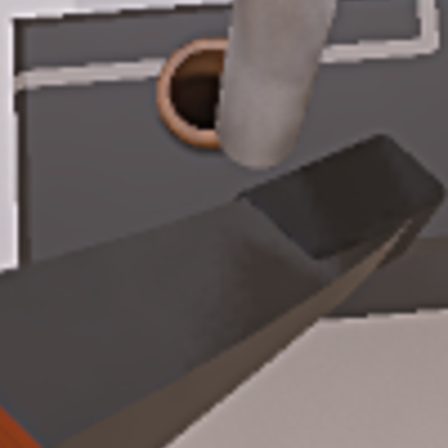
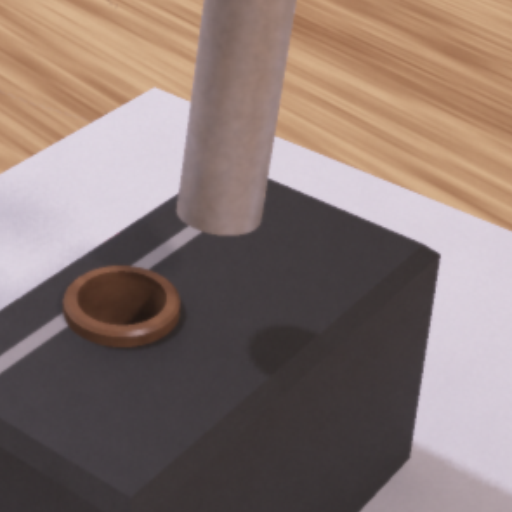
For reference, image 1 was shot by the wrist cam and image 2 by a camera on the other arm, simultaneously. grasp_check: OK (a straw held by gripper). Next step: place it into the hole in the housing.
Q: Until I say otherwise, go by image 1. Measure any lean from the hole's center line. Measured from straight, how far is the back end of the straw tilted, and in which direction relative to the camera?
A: 2°, toward the camera

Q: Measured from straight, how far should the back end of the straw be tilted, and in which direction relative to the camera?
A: 2°, away from the camera

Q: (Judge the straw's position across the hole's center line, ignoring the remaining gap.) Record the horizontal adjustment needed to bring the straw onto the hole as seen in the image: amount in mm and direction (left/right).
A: 3.9 mm left

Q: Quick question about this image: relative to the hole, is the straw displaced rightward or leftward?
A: It's displaced rightward.

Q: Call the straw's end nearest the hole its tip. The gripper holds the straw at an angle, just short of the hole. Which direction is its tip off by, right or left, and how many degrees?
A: Left, 6 degrees

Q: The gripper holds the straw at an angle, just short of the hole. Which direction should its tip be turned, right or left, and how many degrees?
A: Right, 6 degrees

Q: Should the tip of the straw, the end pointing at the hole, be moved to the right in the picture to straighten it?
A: Yes

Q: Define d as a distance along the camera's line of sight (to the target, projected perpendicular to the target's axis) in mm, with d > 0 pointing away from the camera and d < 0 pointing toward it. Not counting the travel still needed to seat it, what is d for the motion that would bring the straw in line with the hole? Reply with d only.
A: 9.4
